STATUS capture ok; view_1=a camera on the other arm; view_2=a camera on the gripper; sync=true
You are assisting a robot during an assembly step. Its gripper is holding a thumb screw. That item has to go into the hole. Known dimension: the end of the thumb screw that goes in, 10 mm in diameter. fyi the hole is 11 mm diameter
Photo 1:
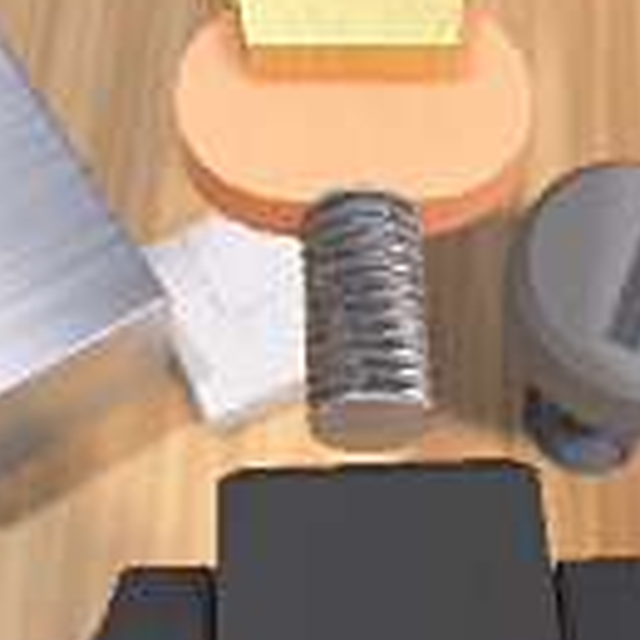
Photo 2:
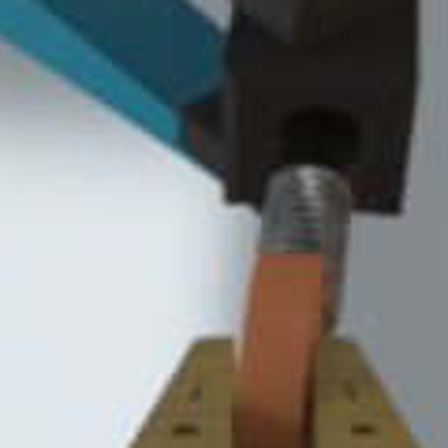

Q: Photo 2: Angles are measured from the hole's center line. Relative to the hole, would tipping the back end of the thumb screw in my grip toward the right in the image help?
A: Yes
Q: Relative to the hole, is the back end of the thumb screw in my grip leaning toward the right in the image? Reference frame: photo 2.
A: No
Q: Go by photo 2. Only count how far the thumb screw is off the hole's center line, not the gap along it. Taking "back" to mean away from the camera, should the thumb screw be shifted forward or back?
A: forward
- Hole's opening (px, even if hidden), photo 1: [356, 526]
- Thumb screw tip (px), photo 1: [371, 428]
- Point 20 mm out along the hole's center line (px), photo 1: [343, 287]
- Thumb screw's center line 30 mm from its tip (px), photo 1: [352, 99]
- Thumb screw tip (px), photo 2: [310, 196]
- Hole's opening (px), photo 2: [319, 144]
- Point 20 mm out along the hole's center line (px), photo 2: [309, 266]
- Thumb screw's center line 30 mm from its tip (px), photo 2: [279, 403]
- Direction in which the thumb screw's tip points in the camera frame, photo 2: [0.12, -0.70, 0.70]
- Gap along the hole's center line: 7.4 mm
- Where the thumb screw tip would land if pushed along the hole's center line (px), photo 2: [314, 154]
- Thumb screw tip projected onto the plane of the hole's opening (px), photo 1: [376, 522]
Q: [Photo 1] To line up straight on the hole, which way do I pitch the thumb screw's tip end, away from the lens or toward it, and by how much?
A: Toward the lens, 2°
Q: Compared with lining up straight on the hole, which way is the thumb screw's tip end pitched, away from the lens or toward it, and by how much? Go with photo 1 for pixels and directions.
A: Away from the lens, 2°
